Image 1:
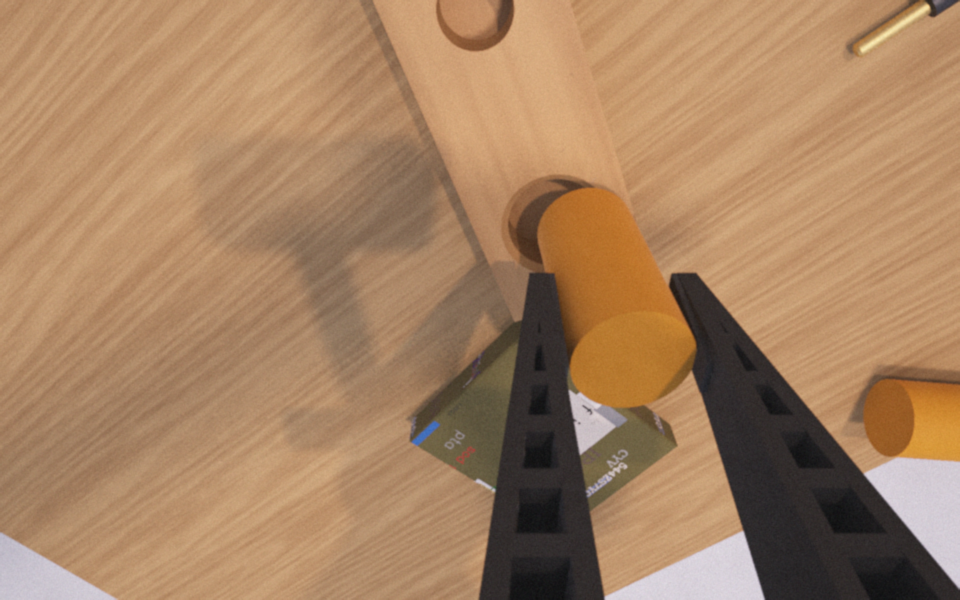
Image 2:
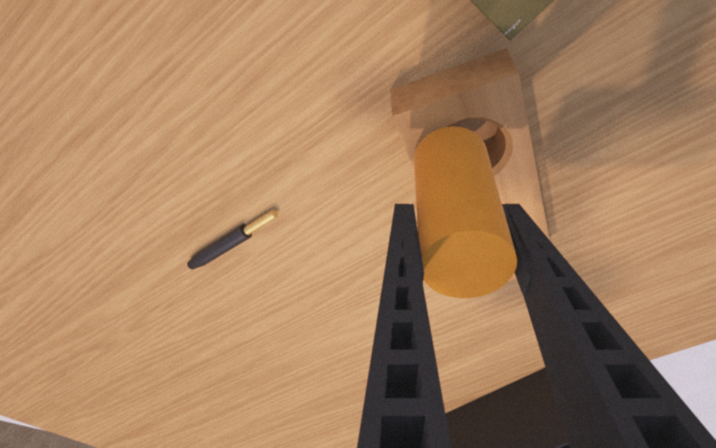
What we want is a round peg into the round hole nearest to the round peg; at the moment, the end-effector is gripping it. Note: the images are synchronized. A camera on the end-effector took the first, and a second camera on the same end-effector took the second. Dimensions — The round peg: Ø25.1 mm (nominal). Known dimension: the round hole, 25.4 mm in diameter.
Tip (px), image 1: (585, 231)
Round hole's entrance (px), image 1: (555, 226)
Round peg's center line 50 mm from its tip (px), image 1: (630, 354)
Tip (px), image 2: (450, 159)
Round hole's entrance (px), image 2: (470, 153)
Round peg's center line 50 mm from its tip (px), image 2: (466, 260)
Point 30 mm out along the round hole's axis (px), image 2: (485, 212)
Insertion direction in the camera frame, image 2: [0.00, -0.70, 0.71]
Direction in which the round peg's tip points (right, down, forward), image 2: [0.05, -0.64, 0.76]
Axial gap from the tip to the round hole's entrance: 3.2 mm
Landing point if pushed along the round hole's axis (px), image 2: (448, 153)
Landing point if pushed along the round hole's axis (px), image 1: (583, 226)
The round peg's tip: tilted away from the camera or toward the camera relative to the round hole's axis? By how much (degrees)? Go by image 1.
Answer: Toward, 5°
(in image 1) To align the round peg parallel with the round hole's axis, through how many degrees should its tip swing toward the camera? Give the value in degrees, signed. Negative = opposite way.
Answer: -5
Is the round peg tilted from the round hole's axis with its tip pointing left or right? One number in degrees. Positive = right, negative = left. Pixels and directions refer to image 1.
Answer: -1
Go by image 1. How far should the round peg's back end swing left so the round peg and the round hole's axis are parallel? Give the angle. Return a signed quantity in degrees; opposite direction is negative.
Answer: +1
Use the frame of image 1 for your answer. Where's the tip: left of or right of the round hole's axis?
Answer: Right
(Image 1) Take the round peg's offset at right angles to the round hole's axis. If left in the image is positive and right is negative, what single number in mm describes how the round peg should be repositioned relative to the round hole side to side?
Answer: +7.1 mm
